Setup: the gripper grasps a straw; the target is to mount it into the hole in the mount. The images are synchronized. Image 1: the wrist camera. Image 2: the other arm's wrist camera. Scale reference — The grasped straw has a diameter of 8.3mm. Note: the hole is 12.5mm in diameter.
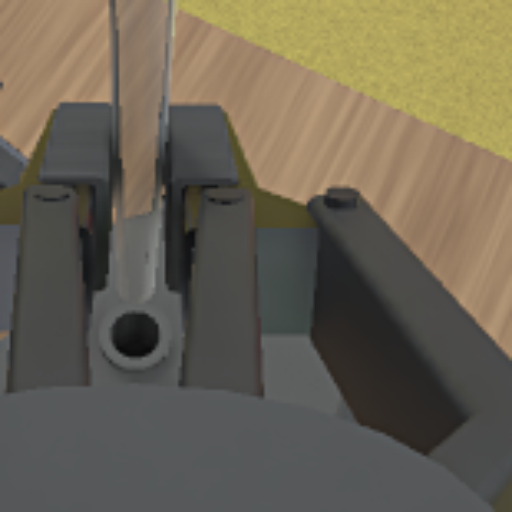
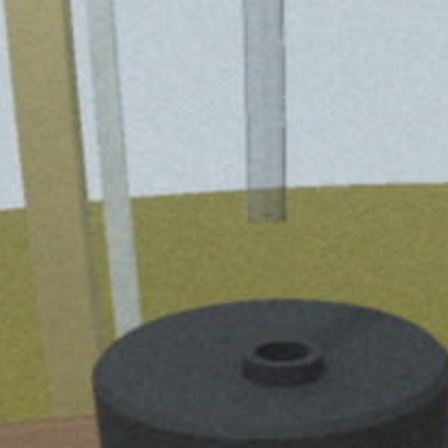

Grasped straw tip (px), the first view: [135, 286]
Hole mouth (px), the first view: [135, 334]
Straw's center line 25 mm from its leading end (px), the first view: [136, 252]
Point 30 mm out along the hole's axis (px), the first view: [136, 298]
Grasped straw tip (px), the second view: [266, 219]
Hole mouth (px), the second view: [282, 351]
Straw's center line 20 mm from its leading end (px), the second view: [265, 123]
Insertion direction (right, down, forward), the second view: [0.06, 0.89, 0.46]
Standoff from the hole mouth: 30 mm
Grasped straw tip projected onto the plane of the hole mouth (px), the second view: [271, 354]
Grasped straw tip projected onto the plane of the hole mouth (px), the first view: [135, 323]

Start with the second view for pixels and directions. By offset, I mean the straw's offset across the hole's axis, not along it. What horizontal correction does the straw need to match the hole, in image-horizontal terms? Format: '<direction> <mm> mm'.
right 2 mm

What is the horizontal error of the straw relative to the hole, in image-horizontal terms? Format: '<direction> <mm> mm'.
left 2 mm

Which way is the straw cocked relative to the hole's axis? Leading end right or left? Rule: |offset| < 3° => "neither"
neither

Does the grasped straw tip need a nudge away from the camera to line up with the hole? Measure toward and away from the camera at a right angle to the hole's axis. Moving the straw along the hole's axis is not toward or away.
Yes

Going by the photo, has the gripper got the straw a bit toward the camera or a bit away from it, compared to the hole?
A bit toward the camera, 2 mm.
